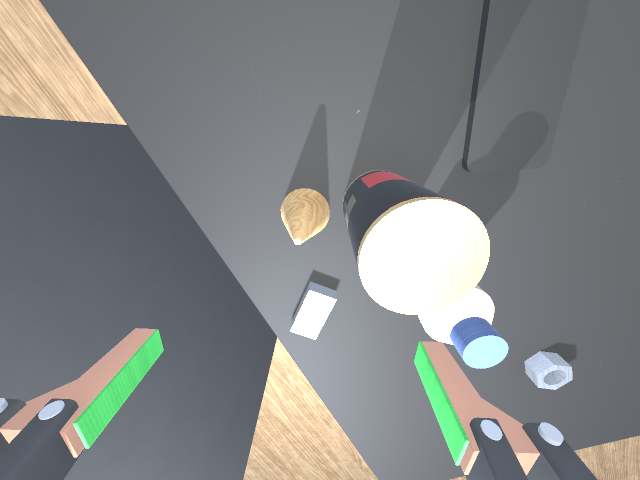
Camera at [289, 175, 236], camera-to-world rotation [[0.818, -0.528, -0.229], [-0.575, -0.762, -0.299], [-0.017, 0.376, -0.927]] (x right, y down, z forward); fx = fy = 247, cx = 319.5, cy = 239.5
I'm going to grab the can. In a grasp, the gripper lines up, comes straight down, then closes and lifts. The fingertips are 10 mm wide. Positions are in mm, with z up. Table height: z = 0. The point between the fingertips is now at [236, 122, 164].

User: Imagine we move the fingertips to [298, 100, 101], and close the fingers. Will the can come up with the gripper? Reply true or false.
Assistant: true
